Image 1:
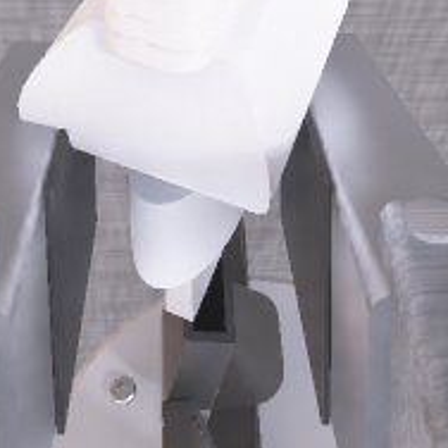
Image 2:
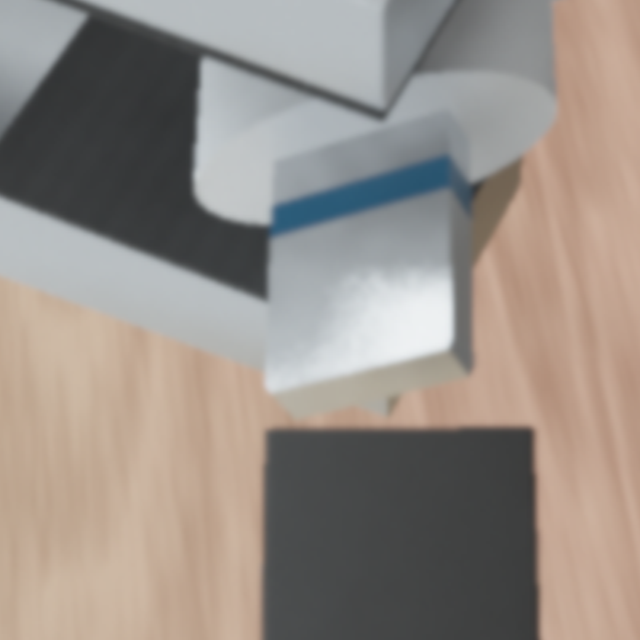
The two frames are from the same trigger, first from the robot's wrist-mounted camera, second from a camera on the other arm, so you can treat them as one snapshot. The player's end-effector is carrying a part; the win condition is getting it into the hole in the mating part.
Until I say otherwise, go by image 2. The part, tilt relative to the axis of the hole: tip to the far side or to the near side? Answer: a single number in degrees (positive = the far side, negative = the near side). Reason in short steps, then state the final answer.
Tip at (369, 385)
10 mm back along its center line: (370, 243)
If it were straight, that would be at (368, 229)
The difference has a component of 12.9 px to the far side
At about 8.09 px/mm, that's 12.9 / 8.09 = 1.6 mm
Its back end leans asin(1.6 / 10) = 9° that way, so its tip points to the near side
So: -9
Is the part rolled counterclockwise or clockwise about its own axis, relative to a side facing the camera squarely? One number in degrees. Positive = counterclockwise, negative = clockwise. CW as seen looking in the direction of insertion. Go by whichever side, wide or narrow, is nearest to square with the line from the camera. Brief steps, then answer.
Across its tip, its midline runs from (282, 406) to (458, 362)
Square to the camera, that would run from (272, 384) to (465, 385)
So it's rolled about 25° clockwise
So: -25
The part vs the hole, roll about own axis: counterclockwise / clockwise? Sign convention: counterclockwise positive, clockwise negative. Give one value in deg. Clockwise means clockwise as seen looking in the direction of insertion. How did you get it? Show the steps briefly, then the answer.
Across its tip, its midline runs from (282, 406) to (458, 362)
Matched to the hole, that would run from (272, 385) to (466, 384)
So it's rolled about 24° clockwise
So: -24
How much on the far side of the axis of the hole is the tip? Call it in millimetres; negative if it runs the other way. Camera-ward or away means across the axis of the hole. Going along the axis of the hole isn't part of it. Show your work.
Image 2: tip at (369, 385), hole at (399, 449)
Image 1: tip at (198, 275), hole at (207, 283)
Let g be the gap along the axis, d the offset away from image 2's camera, and s the offset to the right in image 2
s ≈ -1.7 mm
In image 2 it looks 3.7 mm out along the axis: 0.92 g - 0.38 d = 3.7
In image 1 it looks -1.5 mm across the axis (right is positive): -0.95 d - 0.32 s = -1.5
Solving: g = 4.9 mm, d = 2.2 mm
So: 2.2
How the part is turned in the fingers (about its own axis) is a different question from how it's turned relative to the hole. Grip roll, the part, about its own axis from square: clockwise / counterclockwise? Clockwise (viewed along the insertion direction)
clockwise
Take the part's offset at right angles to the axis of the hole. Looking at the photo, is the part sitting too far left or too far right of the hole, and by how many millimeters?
Too far left, 1.7 mm
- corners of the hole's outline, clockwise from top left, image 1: (191, 238), (221, 240), (226, 332), (193, 331)
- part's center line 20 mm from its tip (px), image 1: (196, 176)
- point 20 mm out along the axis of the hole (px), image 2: (397, 133)
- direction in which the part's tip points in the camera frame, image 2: [-0.01, 0.88, -0.47]
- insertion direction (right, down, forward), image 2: [0.00, 0.95, -0.33]
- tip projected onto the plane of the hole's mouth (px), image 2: (369, 464)
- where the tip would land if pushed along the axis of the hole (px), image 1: (192, 295)
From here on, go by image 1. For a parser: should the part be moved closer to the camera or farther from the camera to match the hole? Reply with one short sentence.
It should be moved farther from the camera.
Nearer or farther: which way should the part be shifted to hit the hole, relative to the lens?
Farther
